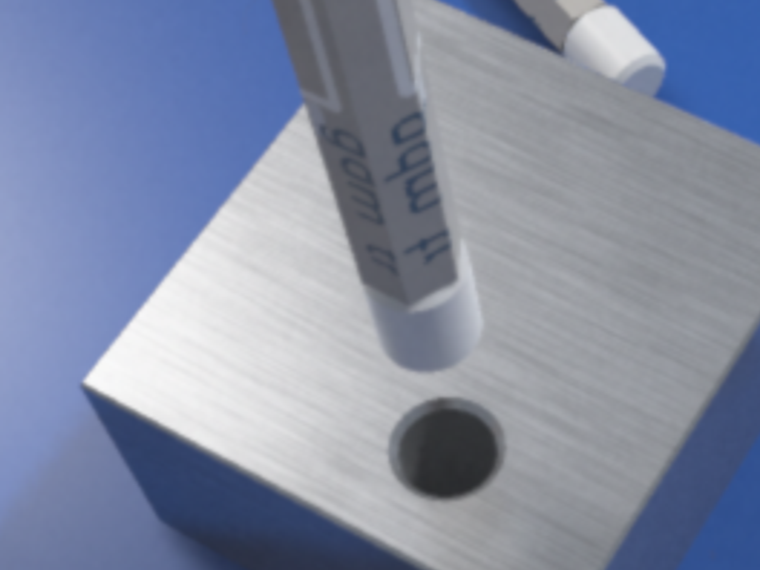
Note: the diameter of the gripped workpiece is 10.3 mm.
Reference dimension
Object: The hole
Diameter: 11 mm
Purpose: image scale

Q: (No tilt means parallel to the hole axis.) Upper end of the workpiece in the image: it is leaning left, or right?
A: left
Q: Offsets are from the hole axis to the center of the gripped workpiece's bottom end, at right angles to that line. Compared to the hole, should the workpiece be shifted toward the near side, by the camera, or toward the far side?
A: Toward the near side, 2.4 mm.
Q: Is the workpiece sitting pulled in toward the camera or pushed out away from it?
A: Pushed out away from the camera, 2.4 mm.
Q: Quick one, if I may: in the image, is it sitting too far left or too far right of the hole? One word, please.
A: right
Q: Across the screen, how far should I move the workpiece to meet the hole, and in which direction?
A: 0.7 mm to the left
